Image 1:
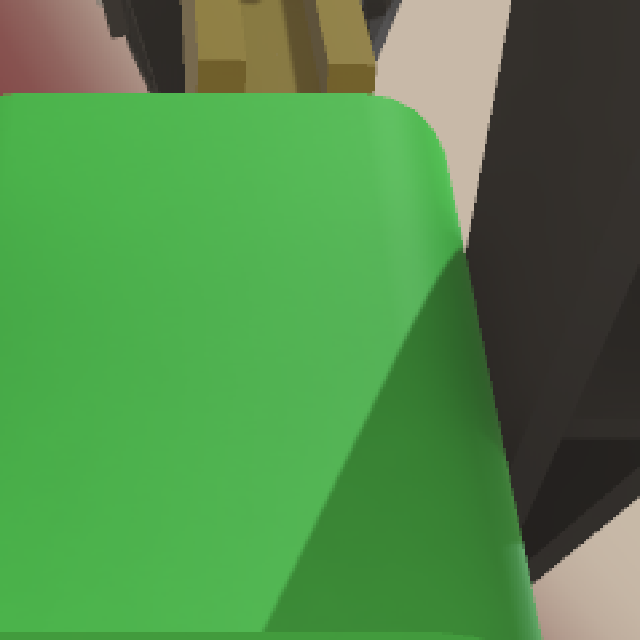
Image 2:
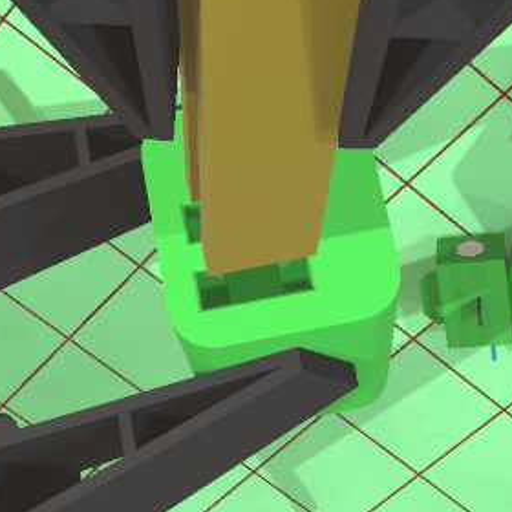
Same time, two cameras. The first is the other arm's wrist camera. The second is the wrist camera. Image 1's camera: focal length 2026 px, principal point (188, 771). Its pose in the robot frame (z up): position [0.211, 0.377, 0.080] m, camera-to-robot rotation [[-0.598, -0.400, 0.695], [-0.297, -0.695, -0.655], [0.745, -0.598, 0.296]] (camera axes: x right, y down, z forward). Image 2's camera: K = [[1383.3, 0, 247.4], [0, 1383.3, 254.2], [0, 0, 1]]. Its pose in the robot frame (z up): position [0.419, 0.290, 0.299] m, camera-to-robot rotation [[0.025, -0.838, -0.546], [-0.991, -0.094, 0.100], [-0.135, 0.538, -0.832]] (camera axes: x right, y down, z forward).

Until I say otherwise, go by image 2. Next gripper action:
Swing the held H-shaped peg's rear end 5.1° left, pivoting on its tip. Turn it 2.2° clockwise, as seen from its rear end. Move the held H-shaped peg 1.1 mm left and 2.9 mm away from the camera. Then push it straight in.
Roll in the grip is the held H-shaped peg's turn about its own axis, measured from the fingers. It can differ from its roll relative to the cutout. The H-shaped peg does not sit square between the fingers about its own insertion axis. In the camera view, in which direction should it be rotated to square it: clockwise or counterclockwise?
Clockwise
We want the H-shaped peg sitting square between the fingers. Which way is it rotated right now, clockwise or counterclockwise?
Right now it's rotated counterclockwise, by 14.9°.
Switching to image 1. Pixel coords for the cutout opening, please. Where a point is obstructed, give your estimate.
(249, 259)
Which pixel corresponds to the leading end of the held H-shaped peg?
(281, 148)
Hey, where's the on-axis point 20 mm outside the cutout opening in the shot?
(243, 127)
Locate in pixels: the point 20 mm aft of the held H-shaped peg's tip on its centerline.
(268, 59)
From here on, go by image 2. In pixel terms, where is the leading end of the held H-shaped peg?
(250, 215)
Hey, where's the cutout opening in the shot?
(247, 245)
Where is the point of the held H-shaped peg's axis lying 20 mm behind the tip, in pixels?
(254, 144)
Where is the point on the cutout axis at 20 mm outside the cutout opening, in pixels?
(236, 191)
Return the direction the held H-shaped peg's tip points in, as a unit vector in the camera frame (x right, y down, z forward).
[-0.02, 0.35, 0.94]
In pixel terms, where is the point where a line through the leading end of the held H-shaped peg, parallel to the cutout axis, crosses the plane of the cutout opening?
(259, 263)
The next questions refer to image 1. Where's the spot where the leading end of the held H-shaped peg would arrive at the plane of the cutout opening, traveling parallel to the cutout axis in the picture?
(290, 274)
